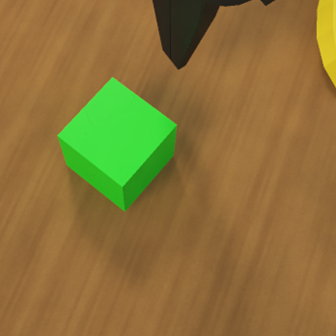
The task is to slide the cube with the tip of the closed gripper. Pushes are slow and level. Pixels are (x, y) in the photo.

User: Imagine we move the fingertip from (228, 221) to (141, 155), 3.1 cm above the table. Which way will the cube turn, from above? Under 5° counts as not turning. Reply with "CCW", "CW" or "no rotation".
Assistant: no rotation
